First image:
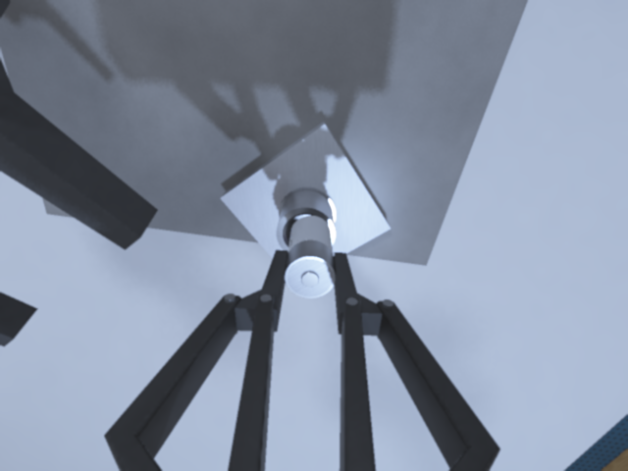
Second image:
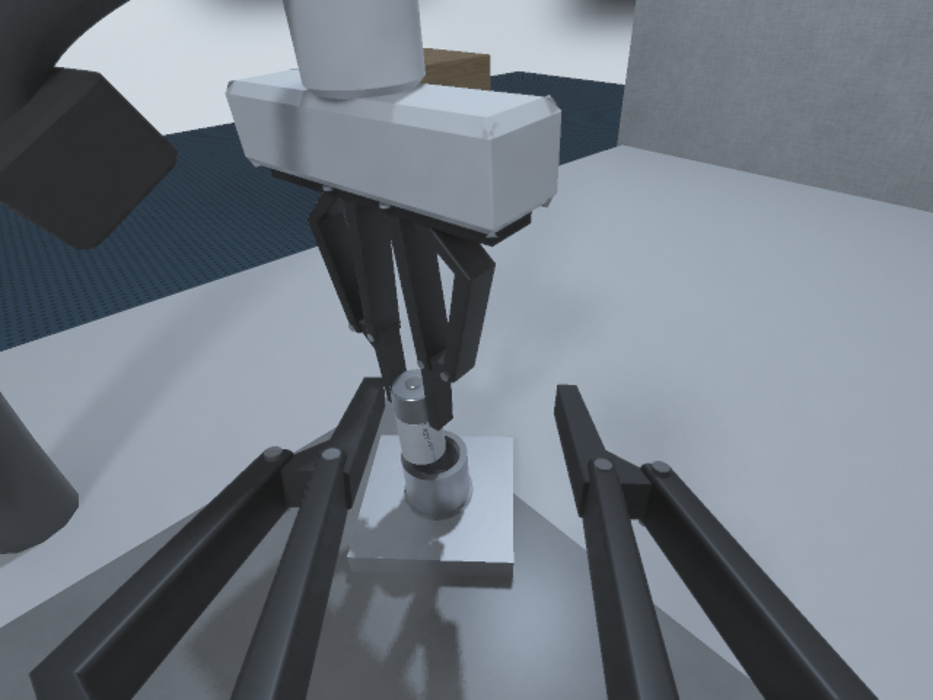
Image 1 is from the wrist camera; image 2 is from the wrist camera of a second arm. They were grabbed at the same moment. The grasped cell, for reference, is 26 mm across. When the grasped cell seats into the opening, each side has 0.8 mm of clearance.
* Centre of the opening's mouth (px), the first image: [305, 234]
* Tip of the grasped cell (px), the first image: [310, 233]
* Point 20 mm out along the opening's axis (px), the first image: [304, 249]
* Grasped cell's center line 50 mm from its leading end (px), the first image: [310, 278]
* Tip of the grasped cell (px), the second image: [423, 448]
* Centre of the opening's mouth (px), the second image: [434, 453]
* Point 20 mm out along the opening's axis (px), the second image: [431, 430]
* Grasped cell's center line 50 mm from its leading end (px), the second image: [413, 383]
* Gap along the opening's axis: 6 mm
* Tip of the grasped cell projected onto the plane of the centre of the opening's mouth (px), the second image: [424, 455]
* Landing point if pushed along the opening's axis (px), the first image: [311, 229]
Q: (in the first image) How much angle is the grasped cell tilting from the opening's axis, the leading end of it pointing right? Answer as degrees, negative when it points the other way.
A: -1
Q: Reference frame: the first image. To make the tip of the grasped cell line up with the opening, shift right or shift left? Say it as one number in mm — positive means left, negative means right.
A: 3
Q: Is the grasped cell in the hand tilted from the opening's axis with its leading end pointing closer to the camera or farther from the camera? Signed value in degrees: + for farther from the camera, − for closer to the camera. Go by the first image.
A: 0
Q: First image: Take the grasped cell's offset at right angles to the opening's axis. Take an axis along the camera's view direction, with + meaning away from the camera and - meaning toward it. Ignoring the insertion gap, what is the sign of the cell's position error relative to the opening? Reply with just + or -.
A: -
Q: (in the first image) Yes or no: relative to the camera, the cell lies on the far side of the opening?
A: No
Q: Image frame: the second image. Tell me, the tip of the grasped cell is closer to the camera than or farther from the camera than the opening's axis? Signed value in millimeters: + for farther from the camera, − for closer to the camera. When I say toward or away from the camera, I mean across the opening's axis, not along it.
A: 0
